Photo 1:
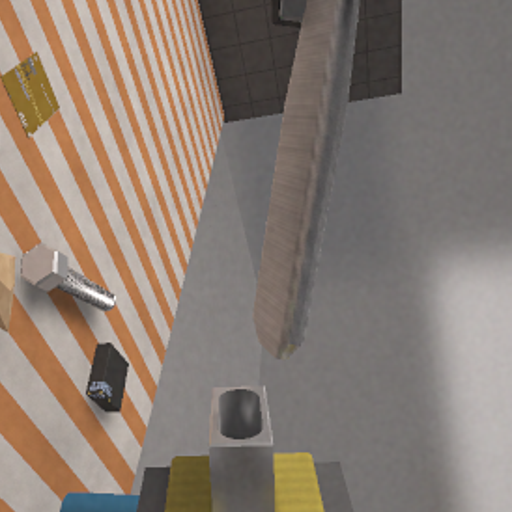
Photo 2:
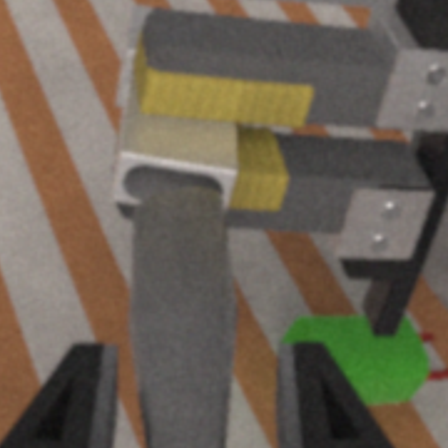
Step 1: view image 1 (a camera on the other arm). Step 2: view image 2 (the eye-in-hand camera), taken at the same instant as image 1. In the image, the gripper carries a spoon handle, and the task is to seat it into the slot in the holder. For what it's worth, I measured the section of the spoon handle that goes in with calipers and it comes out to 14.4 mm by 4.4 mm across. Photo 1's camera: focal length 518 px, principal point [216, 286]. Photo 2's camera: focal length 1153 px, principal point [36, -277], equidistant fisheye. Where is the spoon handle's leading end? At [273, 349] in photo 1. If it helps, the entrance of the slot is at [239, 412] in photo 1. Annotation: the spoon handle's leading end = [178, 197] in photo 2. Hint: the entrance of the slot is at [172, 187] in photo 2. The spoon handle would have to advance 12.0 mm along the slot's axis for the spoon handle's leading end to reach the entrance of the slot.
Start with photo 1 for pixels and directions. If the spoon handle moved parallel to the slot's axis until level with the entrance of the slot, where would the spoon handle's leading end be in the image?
[274, 410]
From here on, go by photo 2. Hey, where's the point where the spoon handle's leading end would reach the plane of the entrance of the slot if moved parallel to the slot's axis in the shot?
[180, 158]
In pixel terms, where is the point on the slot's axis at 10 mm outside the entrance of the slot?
[171, 220]
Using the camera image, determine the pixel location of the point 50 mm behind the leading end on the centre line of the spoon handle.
[184, 362]
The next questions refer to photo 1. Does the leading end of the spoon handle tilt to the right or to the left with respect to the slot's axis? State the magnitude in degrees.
Left, 9.8 degrees
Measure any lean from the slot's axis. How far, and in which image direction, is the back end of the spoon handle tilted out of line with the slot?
9.8° to the right
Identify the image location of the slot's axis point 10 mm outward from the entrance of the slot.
[237, 361]
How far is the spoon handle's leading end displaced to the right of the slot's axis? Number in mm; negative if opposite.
6.3
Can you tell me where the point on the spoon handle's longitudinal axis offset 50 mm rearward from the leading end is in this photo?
[325, 36]
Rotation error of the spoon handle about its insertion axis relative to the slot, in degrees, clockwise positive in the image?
-21.3
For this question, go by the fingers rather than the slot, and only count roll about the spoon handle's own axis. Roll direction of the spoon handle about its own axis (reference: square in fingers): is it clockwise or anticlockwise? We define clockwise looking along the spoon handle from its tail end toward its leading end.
Anticlockwise
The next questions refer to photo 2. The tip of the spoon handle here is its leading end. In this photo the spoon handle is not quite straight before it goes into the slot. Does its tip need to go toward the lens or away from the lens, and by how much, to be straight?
Toward the lens, 9.6°
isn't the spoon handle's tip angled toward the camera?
no
